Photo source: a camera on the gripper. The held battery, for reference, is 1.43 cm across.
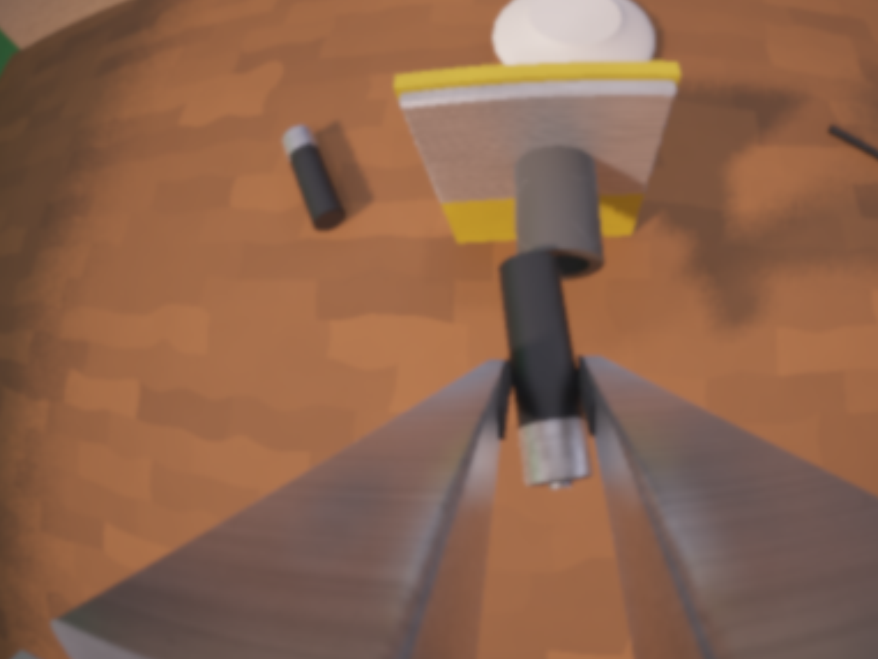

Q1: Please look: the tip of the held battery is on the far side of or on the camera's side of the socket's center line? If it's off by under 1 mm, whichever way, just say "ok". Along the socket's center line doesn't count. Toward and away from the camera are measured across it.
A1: Camera's side
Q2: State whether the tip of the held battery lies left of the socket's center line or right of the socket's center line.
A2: Left
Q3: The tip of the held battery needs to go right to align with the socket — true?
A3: Yes
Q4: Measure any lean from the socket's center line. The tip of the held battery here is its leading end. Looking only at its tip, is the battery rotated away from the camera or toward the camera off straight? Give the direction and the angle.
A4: Away from the camera, 5°
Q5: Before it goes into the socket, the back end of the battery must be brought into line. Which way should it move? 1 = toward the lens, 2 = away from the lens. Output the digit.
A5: 2
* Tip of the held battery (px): (528, 265)
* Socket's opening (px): (560, 266)
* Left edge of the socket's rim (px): (531, 267)
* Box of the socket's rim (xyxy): [531, 254, 589, 276]
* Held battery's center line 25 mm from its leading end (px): (543, 367)
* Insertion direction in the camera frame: [-0.03, -0.96, 0.29]
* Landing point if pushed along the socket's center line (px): (527, 254)
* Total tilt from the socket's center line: 8°
